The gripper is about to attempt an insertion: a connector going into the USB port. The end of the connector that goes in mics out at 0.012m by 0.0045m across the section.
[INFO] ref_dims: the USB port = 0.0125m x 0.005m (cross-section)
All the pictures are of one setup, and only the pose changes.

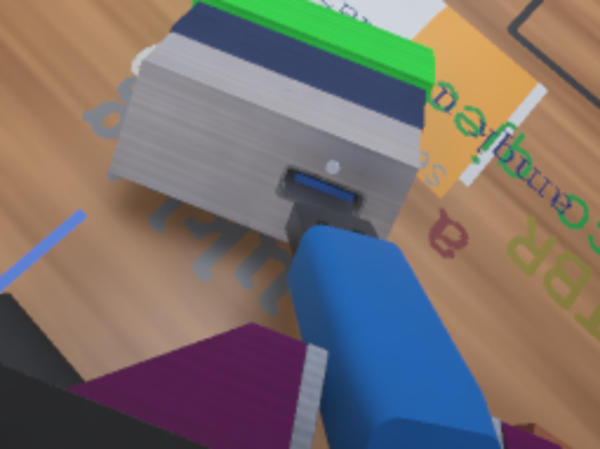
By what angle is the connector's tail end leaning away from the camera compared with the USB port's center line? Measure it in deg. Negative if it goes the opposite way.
-10.4

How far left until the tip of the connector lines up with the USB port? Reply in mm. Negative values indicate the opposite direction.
2.1

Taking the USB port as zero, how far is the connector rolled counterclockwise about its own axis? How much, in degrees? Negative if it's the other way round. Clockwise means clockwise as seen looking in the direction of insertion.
0.0
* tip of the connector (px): [327, 224]

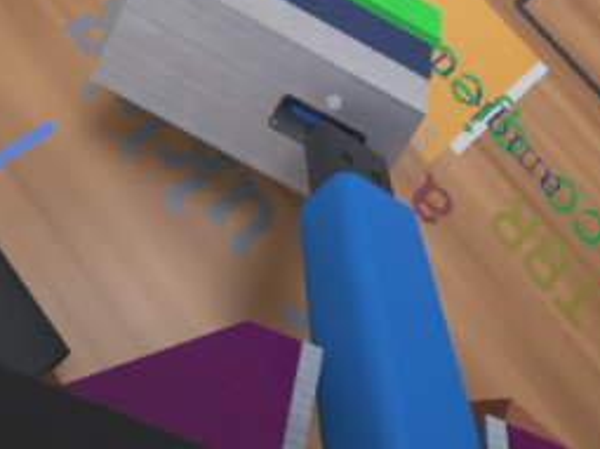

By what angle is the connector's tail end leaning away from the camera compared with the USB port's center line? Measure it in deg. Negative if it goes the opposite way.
11.3

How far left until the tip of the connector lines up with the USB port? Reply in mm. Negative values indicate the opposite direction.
4.4

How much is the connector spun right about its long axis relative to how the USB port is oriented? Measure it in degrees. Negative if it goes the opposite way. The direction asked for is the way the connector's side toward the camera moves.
14.7
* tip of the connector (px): [344, 148]

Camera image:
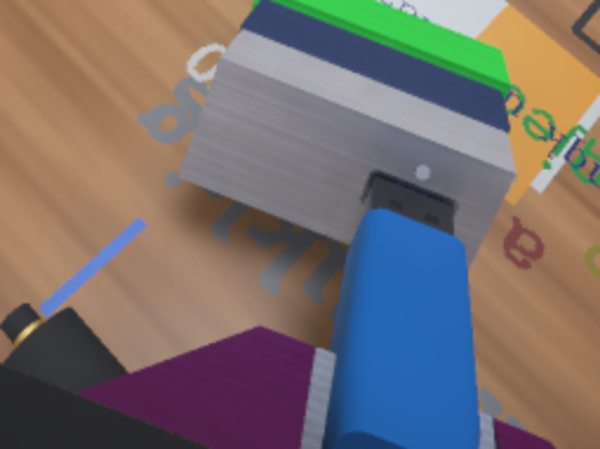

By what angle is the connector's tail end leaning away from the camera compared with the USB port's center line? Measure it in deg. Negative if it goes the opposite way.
0.0

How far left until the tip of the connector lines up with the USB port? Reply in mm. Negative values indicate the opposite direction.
0.0

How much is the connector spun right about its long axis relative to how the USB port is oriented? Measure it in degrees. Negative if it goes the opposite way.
0.0
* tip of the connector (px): [408, 203]

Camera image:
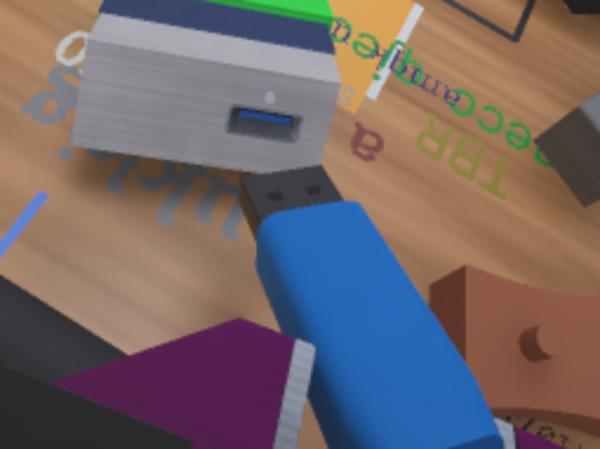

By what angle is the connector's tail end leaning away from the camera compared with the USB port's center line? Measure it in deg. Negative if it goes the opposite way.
4.0

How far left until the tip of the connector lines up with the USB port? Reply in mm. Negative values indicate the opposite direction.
2.0

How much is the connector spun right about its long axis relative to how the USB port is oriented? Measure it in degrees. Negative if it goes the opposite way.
-10.1
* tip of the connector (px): [280, 183]

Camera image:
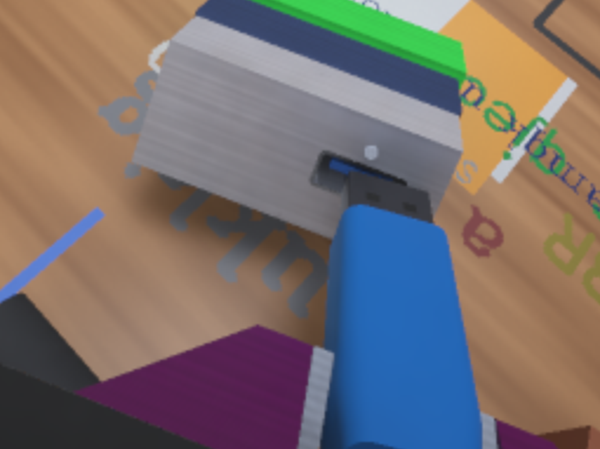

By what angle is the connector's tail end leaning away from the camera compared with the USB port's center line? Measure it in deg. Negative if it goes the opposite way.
3.5

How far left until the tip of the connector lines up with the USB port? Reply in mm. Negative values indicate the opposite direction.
4.0

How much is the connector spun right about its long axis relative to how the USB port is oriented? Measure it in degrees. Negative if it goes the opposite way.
-2.9
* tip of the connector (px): [384, 193]

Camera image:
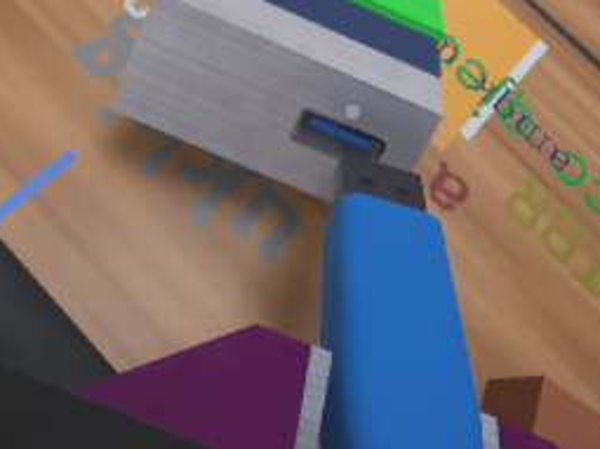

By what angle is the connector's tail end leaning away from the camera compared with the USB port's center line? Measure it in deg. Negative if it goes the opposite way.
4.0

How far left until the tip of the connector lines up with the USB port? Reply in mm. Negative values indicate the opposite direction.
6.0

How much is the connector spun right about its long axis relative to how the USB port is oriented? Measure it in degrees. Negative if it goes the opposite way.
-4.0
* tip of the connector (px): [376, 174]

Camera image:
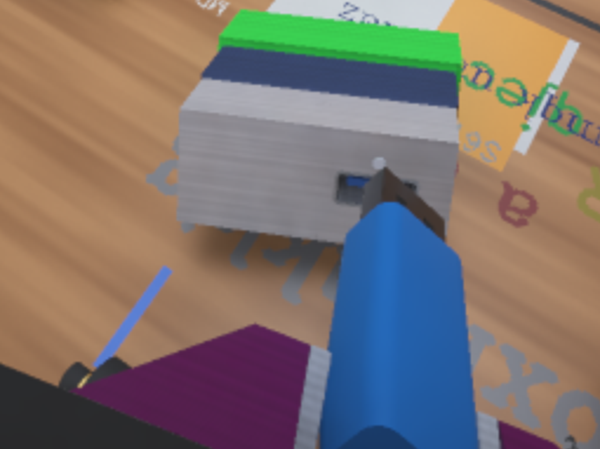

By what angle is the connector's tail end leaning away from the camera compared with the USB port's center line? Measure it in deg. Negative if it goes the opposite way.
0.1

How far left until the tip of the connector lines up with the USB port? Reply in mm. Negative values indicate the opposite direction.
4.4

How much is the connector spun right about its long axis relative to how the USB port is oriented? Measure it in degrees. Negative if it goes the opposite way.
38.1
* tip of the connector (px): [404, 201]
